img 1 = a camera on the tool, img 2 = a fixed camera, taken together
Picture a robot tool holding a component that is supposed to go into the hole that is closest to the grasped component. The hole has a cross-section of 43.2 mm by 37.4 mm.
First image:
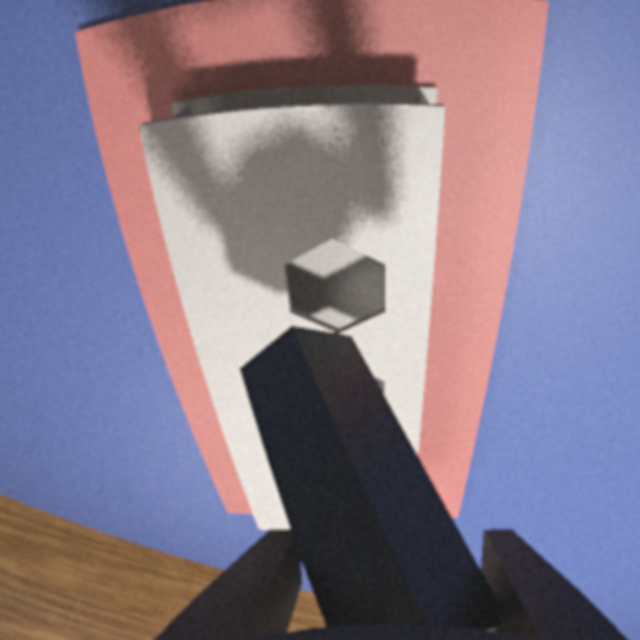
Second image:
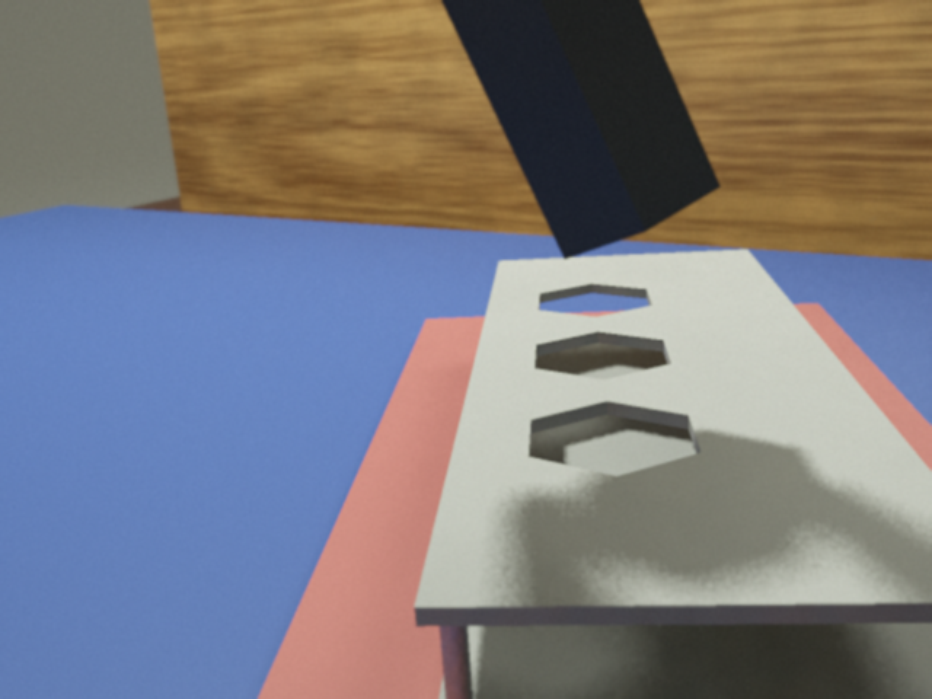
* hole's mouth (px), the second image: [611, 435]
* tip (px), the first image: [300, 375]
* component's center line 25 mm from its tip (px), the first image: [326, 437]
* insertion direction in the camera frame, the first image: [0.00, -0.76, 0.66]
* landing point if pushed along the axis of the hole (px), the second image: [640, 440]
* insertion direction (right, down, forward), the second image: [0.07, 0.95, 0.31]
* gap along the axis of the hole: 50.7 mm
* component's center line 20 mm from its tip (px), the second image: [597, 129]
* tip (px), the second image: [637, 217]
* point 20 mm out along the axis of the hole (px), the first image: [330, 321]

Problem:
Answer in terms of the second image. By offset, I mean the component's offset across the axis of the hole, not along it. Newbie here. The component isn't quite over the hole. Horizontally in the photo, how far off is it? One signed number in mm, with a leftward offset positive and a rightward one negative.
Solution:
-6.6 mm

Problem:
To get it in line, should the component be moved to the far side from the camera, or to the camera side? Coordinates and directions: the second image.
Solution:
To the far side from the camera, 2.9 mm.

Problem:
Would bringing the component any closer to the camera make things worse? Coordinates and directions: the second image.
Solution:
Yes

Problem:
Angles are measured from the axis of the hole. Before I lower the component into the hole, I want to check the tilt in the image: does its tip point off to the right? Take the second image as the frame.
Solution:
Yes

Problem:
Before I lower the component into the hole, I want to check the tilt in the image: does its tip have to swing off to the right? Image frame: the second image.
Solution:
No
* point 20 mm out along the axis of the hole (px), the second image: [609, 352]
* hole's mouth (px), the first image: [335, 289]
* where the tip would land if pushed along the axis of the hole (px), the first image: [318, 282]

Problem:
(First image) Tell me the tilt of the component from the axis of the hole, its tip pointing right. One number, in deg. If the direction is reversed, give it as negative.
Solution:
-23

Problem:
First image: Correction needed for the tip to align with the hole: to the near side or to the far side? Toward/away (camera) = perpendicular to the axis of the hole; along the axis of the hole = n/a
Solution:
far side
